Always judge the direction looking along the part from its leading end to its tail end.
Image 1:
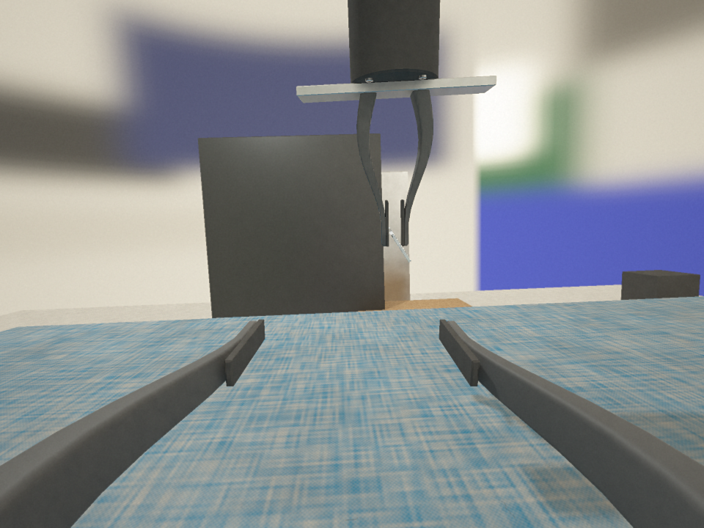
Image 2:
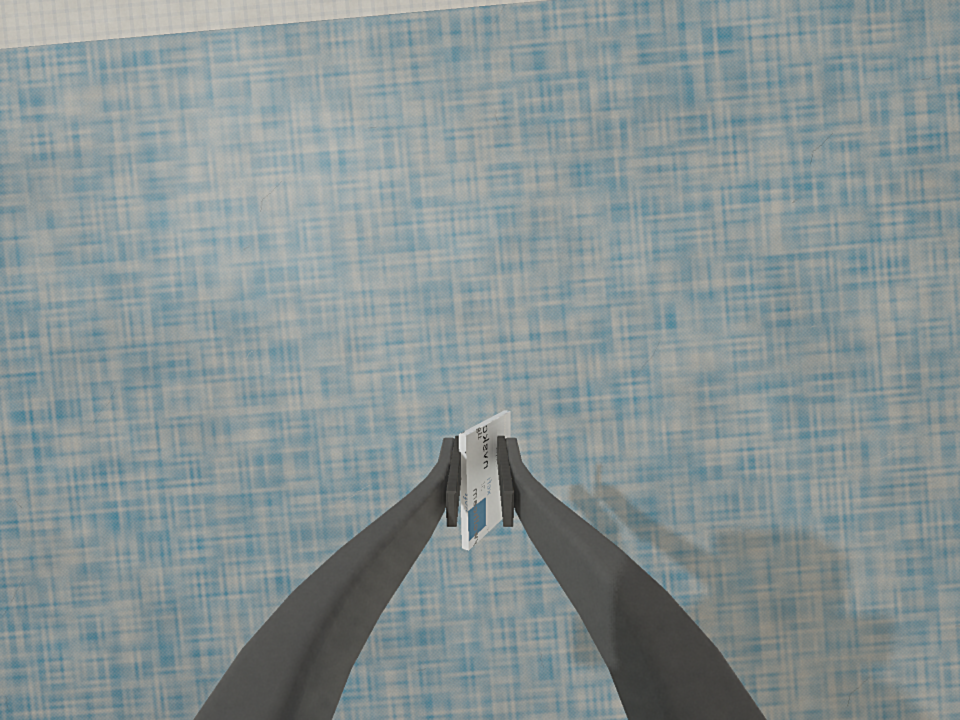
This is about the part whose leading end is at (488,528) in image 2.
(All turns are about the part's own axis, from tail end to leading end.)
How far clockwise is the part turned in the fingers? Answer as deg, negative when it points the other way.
-31.7
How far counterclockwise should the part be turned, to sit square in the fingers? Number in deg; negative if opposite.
-31.7
